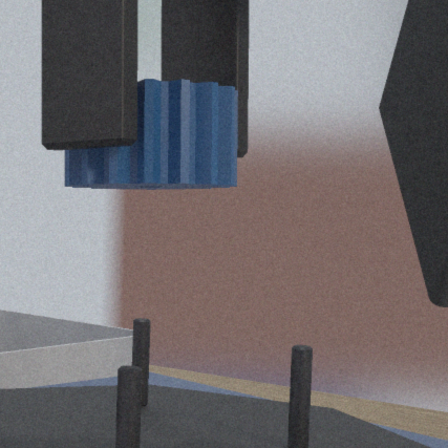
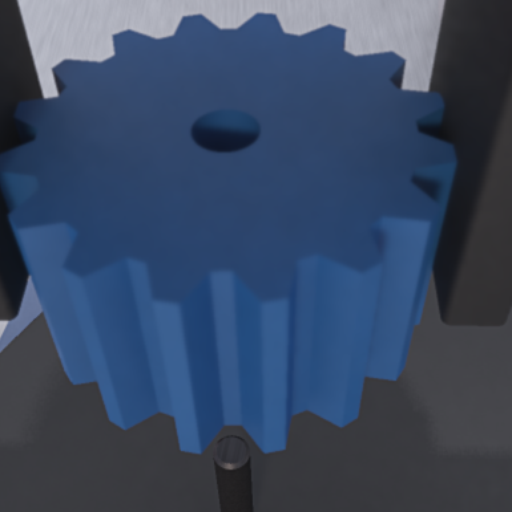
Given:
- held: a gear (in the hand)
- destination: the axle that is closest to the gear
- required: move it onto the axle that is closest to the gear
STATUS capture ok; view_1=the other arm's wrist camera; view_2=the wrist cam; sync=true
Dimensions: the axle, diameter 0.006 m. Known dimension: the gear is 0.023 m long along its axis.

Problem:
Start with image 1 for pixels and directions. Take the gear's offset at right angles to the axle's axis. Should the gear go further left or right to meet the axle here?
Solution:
left
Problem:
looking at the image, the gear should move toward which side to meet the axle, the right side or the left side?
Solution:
the left side
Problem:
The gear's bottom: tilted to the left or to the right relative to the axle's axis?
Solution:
Right
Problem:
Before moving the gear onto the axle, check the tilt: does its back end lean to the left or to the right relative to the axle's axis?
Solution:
Left
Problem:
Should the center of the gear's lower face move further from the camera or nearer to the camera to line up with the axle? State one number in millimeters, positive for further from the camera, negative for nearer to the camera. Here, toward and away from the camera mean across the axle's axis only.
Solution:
-0.6
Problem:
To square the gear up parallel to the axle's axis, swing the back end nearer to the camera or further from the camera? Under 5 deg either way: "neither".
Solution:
neither
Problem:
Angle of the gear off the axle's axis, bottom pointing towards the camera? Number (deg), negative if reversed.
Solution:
1
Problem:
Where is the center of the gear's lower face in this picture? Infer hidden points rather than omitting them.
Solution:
x=150, y=186
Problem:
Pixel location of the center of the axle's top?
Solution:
x=130, y=367
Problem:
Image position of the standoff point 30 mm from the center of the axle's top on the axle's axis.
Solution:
x=134, y=245
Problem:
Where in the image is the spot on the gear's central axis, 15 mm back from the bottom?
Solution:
x=150, y=124
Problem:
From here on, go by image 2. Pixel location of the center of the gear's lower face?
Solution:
x=235, y=291
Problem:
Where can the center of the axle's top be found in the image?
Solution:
x=231, y=450
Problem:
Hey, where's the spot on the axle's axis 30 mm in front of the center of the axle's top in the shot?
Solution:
x=221, y=345
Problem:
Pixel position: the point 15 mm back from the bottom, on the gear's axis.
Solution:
x=229, y=194
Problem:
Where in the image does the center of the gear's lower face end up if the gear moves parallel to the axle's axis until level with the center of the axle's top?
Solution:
x=246, y=464
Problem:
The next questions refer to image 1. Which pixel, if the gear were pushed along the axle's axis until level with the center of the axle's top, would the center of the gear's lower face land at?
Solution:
x=143, y=367
